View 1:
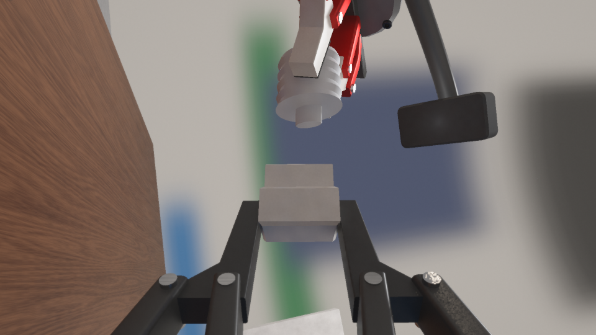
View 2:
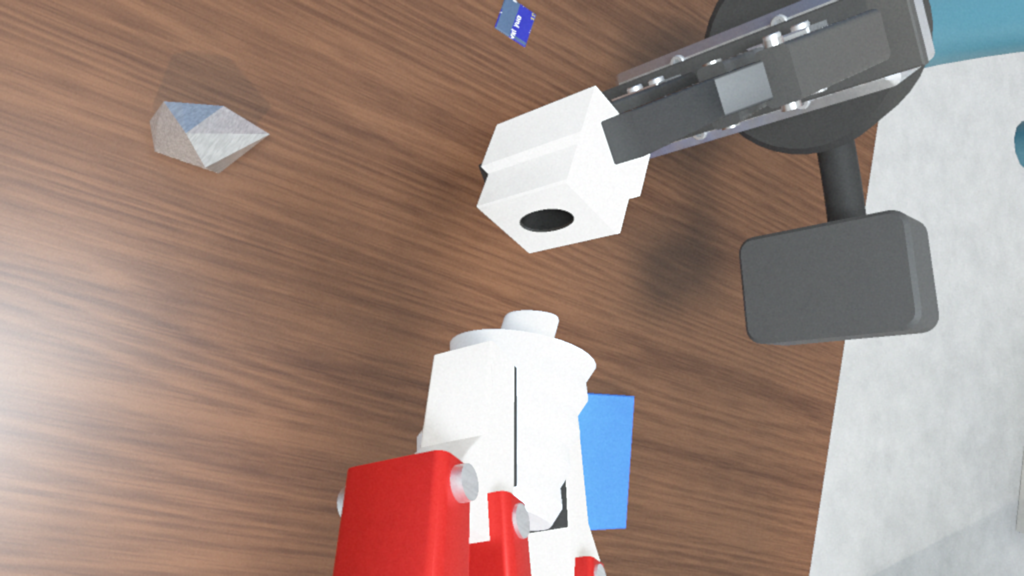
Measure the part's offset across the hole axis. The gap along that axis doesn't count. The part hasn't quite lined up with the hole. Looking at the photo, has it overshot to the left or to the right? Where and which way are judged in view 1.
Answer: It has overshot to the right.
